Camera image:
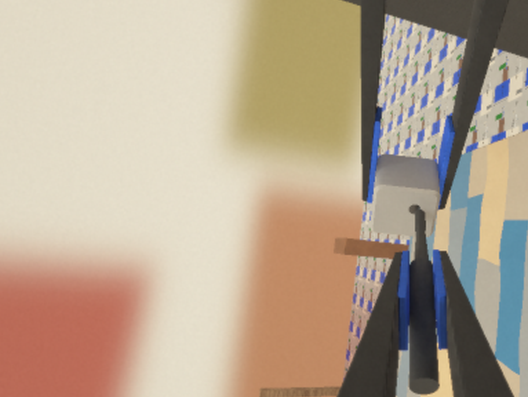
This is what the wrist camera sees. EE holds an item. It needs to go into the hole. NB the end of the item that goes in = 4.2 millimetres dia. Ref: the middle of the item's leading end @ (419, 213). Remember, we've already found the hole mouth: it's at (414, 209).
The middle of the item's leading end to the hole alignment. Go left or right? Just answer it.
left
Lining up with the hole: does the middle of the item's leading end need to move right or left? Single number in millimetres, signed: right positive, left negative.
-2.0
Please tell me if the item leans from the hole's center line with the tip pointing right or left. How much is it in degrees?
0°
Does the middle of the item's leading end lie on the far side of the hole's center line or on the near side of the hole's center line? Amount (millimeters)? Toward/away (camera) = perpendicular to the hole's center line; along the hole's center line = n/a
far side, 2.0 mm
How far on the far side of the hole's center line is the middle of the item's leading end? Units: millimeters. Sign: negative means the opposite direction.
2.0
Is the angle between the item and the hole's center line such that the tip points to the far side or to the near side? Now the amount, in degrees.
0°
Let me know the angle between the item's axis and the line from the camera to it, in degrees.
39°
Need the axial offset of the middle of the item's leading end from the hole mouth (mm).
0.1 mm
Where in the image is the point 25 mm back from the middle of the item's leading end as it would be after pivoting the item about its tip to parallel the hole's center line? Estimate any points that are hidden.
(421, 259)
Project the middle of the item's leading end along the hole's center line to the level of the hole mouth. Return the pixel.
(419, 213)
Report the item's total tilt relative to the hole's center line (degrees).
0°
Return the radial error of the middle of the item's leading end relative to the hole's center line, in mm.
2.9 mm
